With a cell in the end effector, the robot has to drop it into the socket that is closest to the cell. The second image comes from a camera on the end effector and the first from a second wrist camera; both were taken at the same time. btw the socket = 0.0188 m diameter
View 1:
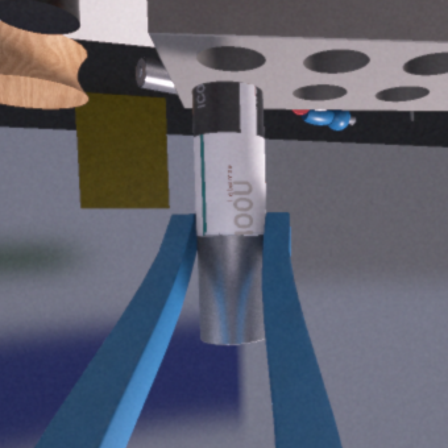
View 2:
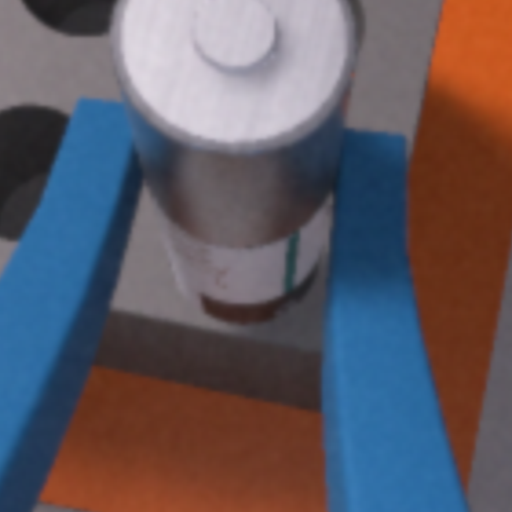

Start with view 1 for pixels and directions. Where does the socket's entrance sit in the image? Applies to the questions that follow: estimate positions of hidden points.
(231, 59)
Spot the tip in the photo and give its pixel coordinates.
(227, 91)
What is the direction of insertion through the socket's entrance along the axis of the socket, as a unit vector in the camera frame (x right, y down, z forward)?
[-0.02, -1.00, -0.07]
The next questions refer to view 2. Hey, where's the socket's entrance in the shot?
(249, 221)
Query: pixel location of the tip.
(245, 251)
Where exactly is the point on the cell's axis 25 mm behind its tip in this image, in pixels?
(242, 192)
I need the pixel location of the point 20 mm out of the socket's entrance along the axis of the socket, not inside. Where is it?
(248, 175)
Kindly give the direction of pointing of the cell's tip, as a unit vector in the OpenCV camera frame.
[-0.13, 0.24, 0.96]
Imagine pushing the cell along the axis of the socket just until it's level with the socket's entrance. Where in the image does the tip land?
(246, 271)
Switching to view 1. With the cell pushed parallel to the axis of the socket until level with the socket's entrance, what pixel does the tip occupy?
(226, 50)
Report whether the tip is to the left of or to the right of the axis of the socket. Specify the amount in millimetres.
1.2 mm left
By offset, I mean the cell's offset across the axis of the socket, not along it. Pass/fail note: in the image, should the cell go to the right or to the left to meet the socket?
To the right
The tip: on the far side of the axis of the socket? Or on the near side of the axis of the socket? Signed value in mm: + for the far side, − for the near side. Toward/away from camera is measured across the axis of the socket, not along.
-6.7
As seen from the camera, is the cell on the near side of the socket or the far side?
near
